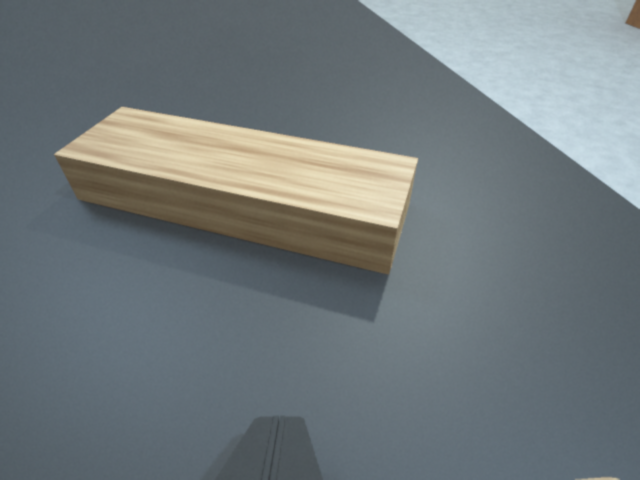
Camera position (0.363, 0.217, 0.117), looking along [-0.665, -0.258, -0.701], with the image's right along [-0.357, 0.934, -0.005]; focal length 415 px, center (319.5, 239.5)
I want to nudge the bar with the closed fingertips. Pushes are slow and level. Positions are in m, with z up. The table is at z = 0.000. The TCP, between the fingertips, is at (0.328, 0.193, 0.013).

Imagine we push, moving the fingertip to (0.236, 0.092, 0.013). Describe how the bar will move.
It slides, and turns clockwise by about 20° (seen from above).
